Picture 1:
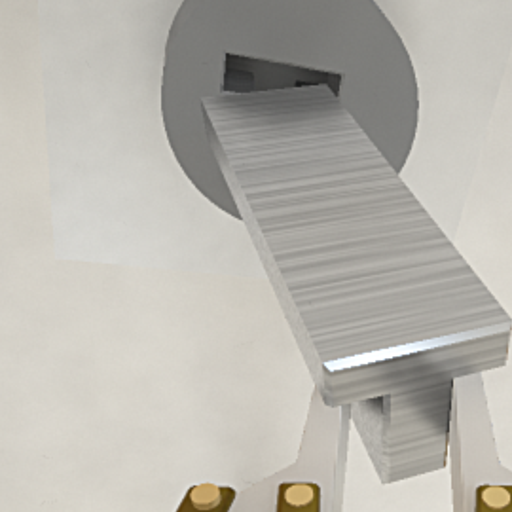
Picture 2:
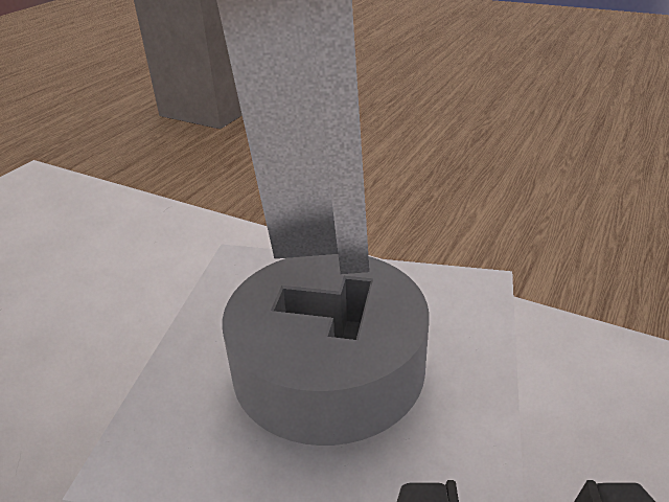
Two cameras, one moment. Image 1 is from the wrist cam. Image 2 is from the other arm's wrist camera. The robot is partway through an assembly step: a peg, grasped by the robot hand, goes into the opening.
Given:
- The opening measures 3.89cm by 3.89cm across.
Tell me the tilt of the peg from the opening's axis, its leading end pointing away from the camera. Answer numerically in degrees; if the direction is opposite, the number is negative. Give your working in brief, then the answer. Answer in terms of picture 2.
Leading end at [320, 244]
50 mm back along its center line: [306, 145]
If it were straight, that would be at [314, 134]
The difference has a component of 8.9 px towards the camera
At about 1.17 px/mm, that's 8.9 / 1.17 = 7.6 mm
Its back end leans asin(7.6 / 50) = 9° that way, so its leading end points away from the camera
=> 9
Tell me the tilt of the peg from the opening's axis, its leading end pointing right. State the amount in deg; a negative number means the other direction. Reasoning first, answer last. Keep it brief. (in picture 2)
Leading end at [320, 244]
50 mm back along its center line: [306, 145]
If it were straight, that would be at [314, 134]
The difference has a component of 7.8 px left
At about 2.72 px/mm, that's 7.8 / 2.72 = 2.9 mm
Its back end leans asin(2.9 / 50) = 3° that way, so its leading end points right
=> 3
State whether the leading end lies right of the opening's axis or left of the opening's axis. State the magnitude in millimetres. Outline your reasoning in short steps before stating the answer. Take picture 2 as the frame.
Leading end at [320, 244], opening at [320, 302]
Gap along the axis ≈ 28.0 mm
Pushed straight in, it lands at [324, 295]
Its miss has a component of 3.9 px right
Scale that way ≈ 2.25 px/mm
Offset = 3.9 / 2.25 = 1.7 mm
=> 1.7 mm right
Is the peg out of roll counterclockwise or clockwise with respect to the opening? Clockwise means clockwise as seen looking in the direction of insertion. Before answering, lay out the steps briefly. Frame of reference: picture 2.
Across its leading end, its midline runs from [278, 247] to [363, 240]
Matched to the opening, that would run from [279, 241] to [363, 247]
So it's rolled about 13° counterclockwise
=> counterclockwise
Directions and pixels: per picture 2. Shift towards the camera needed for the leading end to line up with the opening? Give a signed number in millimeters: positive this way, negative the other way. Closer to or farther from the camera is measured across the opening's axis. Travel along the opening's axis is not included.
4.7
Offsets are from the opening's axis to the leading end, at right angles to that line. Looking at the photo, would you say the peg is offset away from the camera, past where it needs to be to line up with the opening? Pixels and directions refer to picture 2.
Yes
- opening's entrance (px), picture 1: [278, 122]
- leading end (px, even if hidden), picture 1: [270, 150]
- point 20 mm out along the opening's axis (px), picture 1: [283, 144]
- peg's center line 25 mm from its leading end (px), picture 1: [290, 185]
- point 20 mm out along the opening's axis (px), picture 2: [318, 266]
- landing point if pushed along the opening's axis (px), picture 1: [264, 119]
